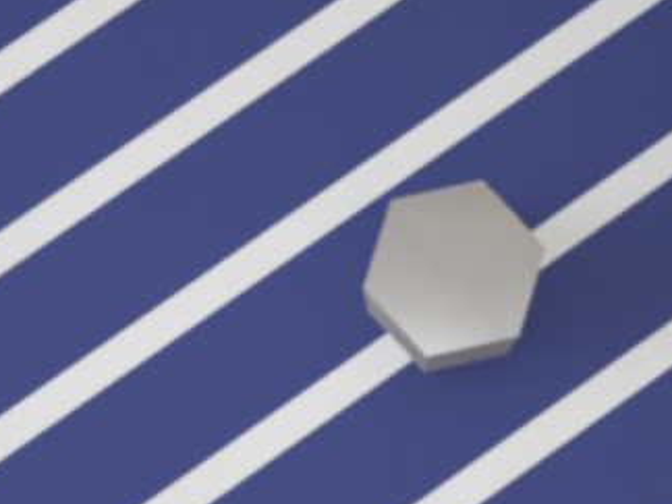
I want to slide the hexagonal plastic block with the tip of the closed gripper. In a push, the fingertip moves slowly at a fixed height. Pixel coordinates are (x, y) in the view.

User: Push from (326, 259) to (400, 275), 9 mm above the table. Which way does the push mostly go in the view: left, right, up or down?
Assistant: right

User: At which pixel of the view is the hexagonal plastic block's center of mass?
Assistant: (451, 281)

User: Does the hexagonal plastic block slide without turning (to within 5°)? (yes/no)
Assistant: yes
